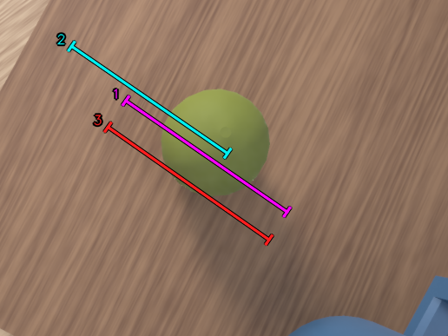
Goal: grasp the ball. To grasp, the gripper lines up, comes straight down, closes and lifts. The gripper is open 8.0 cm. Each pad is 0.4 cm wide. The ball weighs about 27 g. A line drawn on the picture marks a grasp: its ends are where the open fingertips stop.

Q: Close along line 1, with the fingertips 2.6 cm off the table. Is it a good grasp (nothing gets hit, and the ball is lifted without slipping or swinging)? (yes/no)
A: yes
